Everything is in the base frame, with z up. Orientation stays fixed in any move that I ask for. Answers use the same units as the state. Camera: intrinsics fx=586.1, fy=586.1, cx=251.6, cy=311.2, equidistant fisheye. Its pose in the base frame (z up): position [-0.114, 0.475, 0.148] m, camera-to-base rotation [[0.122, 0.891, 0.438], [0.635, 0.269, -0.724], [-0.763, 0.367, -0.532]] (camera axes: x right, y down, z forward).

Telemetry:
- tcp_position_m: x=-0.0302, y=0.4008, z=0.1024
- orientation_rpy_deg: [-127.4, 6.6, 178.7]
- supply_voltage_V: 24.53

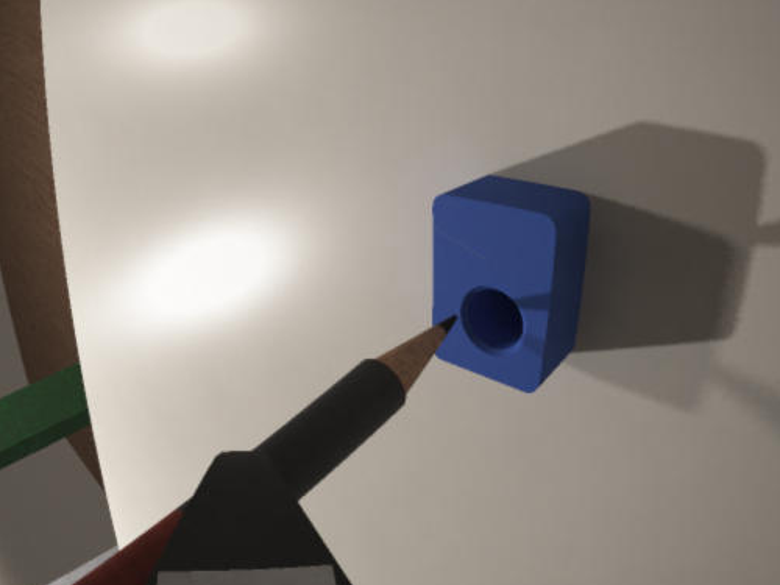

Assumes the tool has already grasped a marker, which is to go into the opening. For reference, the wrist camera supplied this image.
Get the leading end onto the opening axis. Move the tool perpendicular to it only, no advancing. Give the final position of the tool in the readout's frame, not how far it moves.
x=-0.0294, y=0.4093, z=0.1024
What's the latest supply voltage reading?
24.53 V
